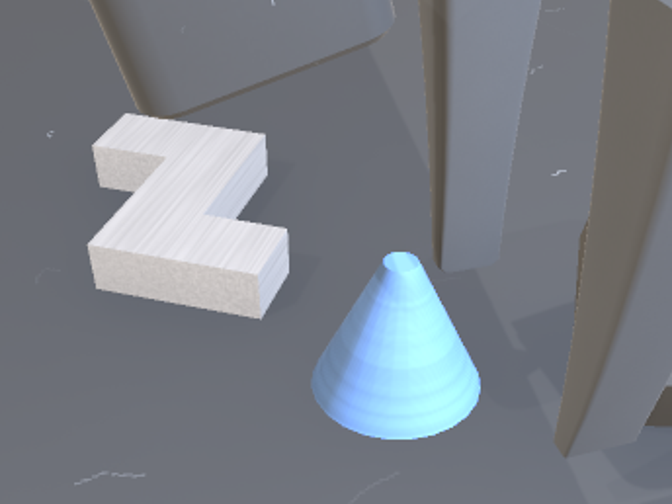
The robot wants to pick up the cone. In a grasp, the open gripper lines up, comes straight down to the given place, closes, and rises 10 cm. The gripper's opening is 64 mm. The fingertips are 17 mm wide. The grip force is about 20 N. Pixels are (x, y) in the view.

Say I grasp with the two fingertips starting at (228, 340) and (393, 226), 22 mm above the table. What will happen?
The fingers miss it, and close on air.
